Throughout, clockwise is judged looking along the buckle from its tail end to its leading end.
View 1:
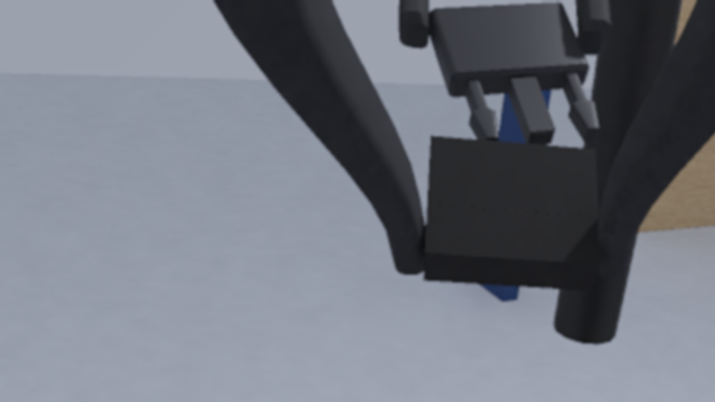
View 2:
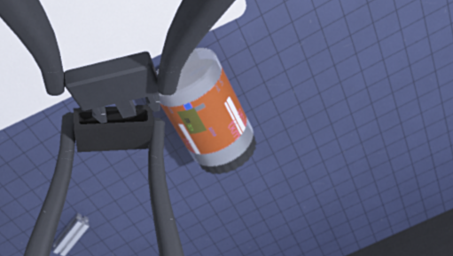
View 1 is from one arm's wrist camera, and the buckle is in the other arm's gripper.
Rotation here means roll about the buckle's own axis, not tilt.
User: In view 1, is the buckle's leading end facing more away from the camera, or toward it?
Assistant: Toward
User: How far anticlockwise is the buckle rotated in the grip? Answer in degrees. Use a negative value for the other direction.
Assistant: 6
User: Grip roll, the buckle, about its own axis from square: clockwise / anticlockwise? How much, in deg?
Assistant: Anticlockwise, 6°
